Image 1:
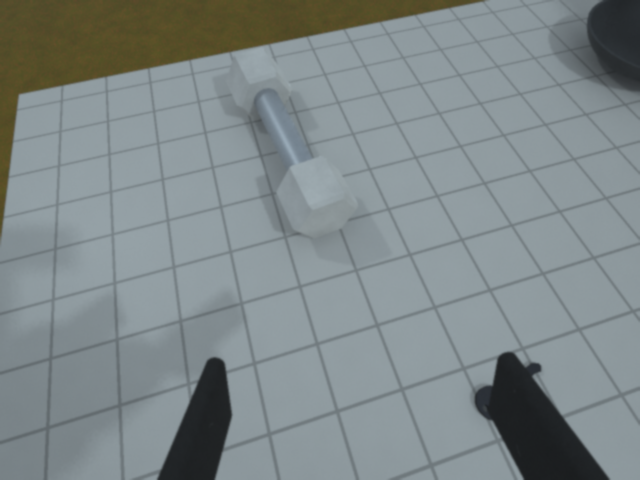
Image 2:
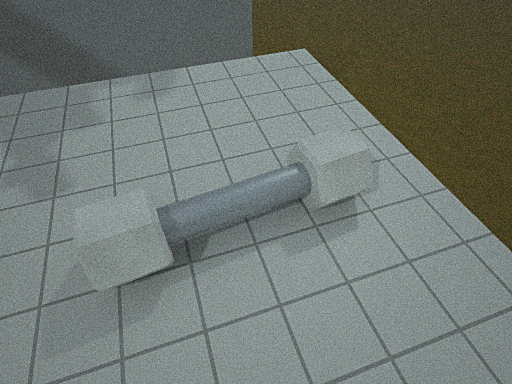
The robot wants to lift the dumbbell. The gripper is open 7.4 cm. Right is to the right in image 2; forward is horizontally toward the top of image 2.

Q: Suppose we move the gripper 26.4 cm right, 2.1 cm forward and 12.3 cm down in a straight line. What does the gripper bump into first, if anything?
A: The dumbbell
